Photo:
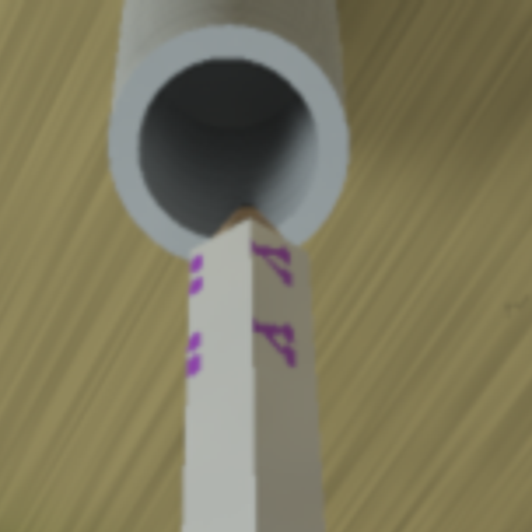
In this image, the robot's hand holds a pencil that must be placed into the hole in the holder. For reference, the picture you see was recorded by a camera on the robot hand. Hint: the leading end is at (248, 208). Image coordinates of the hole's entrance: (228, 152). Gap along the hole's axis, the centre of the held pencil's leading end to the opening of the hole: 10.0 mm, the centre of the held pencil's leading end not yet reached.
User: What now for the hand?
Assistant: It's lined up and straight, so guide it straight in.
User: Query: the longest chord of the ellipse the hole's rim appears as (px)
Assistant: 184 px
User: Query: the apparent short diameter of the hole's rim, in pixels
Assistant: 181 px
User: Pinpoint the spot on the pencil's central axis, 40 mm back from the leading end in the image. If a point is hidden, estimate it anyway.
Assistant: (251, 471)
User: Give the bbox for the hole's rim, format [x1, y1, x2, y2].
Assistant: [138, 57, 319, 240]
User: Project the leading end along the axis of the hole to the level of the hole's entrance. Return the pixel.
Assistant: (248, 156)
